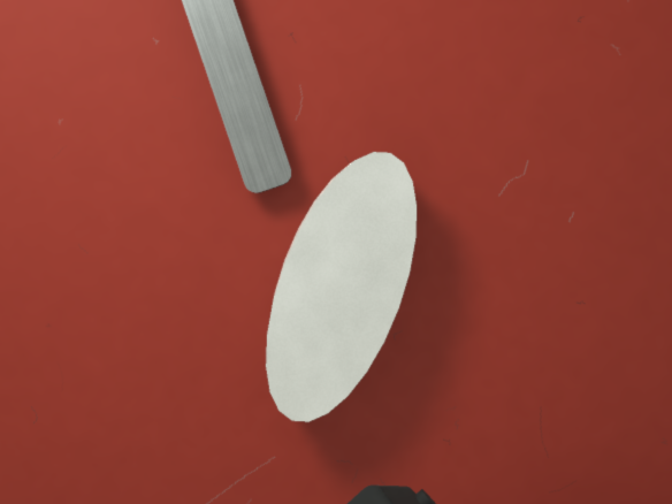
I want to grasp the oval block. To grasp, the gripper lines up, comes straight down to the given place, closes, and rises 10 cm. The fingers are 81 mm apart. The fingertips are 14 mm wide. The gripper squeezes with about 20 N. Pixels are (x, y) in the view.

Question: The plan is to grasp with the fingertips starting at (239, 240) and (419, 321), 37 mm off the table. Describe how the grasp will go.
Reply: The fingers miss it, and close on air.
